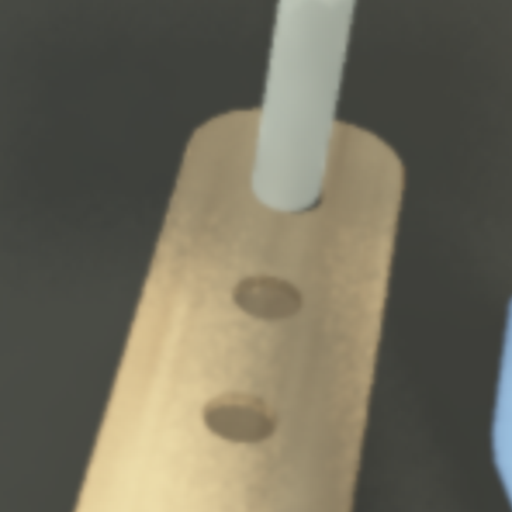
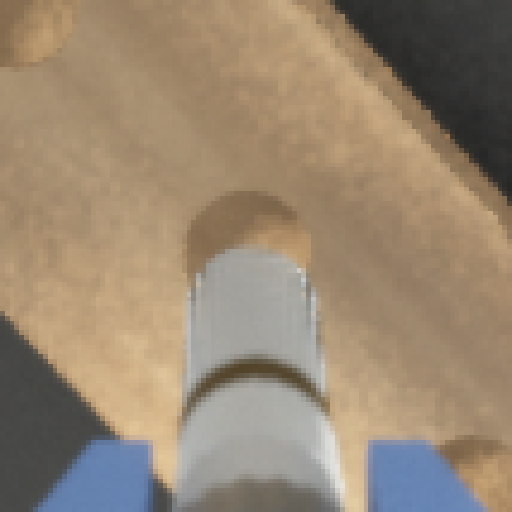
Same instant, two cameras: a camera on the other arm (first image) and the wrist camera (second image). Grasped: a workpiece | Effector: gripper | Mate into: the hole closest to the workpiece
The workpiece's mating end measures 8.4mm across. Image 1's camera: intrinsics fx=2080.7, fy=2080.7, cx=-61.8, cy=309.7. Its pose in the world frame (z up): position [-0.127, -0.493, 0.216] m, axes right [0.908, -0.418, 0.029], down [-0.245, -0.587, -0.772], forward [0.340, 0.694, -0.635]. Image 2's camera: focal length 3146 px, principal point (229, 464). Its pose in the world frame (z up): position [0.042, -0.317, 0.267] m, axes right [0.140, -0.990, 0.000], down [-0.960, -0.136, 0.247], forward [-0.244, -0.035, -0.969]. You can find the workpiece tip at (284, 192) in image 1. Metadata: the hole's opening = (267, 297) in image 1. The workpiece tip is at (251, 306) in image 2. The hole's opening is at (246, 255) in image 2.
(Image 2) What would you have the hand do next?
It's lined up and straight, so slide it straight in.
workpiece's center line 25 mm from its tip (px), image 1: (314, 17)
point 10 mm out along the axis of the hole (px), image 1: (277, 235)
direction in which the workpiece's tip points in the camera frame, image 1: [-0.03, 0.77, 0.64]
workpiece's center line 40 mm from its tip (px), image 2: (256, 456)
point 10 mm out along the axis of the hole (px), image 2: (247, 282)
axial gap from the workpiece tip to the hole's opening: 16.9 mm
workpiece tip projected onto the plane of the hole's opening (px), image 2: (250, 259)
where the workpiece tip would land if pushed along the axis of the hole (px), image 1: (266, 299)
